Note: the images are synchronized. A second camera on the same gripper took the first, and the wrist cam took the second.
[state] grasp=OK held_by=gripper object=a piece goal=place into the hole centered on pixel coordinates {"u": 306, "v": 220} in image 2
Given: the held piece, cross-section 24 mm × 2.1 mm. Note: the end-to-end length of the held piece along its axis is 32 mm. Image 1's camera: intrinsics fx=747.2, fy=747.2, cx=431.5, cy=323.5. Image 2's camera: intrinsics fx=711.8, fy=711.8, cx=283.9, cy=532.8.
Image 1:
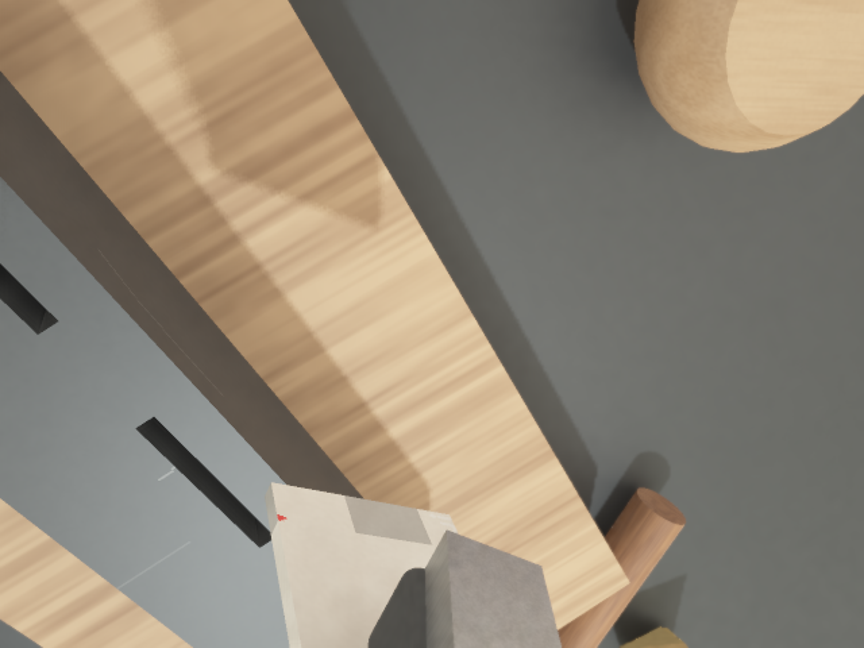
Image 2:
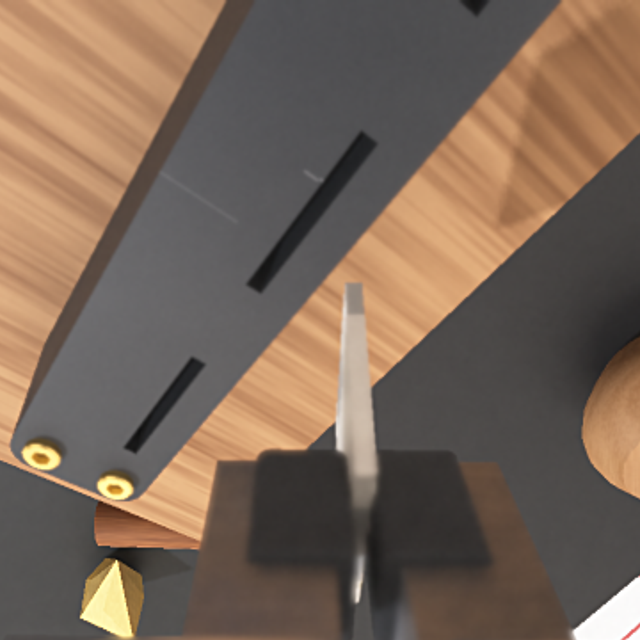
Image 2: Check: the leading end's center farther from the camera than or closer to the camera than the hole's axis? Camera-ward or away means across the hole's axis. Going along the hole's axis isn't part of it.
Farther
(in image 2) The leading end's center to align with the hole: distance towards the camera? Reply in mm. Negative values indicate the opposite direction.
17
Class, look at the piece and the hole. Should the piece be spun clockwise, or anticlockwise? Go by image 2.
clockwise
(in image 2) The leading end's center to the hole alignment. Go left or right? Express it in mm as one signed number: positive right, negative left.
-5
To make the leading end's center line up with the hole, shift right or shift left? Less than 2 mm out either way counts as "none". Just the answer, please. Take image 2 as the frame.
Left
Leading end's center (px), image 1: (361, 505)
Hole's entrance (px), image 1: (210, 486)
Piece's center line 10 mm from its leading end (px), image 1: (381, 563)
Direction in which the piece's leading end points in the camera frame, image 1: [-0.30, -0.44, 0.85]
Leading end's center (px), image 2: (347, 358)
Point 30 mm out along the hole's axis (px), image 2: (305, 380)
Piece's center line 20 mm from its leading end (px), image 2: (353, 465)
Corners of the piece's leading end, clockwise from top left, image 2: (345, 281), (362, 281), (349, 421), (335, 421)
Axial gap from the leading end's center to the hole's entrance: 7 mm
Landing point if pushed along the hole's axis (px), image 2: (346, 328)
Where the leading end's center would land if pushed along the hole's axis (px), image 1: (350, 472)
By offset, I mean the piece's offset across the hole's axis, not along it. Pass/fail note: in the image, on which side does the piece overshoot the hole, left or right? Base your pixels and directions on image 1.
Right
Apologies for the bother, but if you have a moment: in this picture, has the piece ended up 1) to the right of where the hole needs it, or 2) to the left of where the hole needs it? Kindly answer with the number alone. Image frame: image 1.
1
